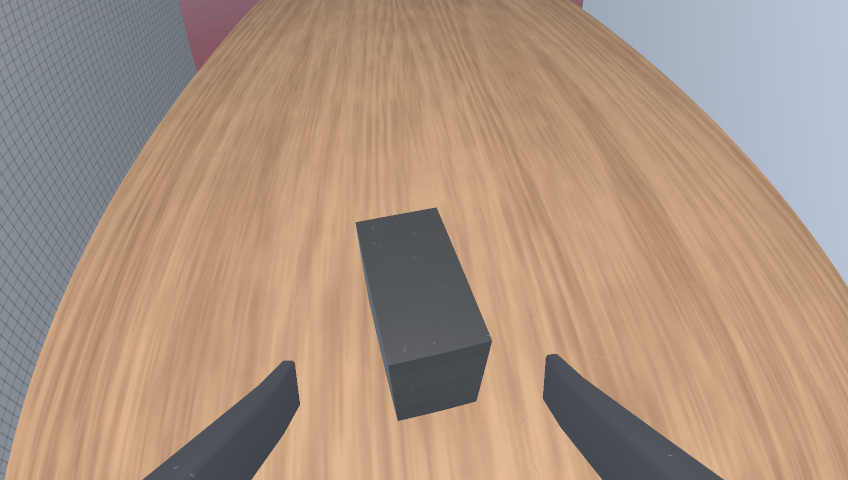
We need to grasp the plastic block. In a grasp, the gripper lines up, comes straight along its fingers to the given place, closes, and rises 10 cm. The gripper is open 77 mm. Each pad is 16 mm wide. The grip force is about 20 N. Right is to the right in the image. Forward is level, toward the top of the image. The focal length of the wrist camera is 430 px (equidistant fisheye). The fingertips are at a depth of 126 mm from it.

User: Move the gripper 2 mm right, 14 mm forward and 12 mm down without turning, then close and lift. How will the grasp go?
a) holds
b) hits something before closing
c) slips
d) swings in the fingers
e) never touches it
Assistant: e
